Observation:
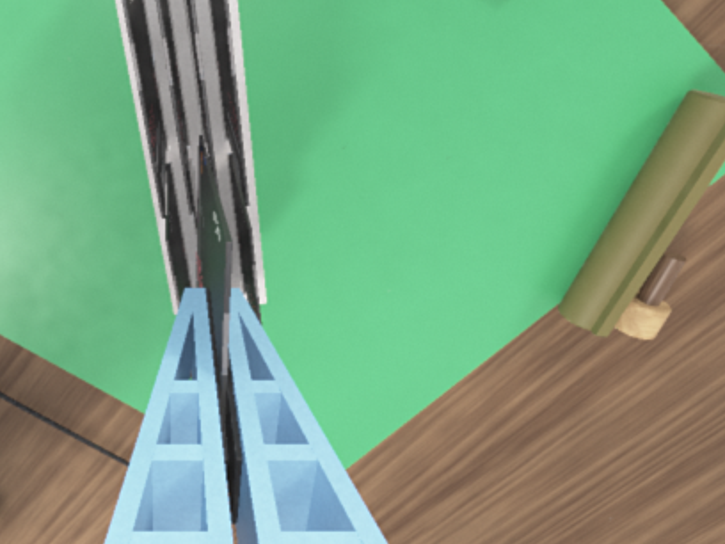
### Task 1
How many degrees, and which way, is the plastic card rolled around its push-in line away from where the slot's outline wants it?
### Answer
9° clockwise.
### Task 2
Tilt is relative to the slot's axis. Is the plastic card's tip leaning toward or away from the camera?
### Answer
It's leaning away from the camera.
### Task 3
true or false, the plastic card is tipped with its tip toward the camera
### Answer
false
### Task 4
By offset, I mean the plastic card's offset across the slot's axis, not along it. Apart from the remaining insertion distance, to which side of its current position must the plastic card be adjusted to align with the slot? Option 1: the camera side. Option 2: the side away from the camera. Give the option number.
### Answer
2
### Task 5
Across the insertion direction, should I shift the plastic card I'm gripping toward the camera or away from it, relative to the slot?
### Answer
I should shift it away from the camera.
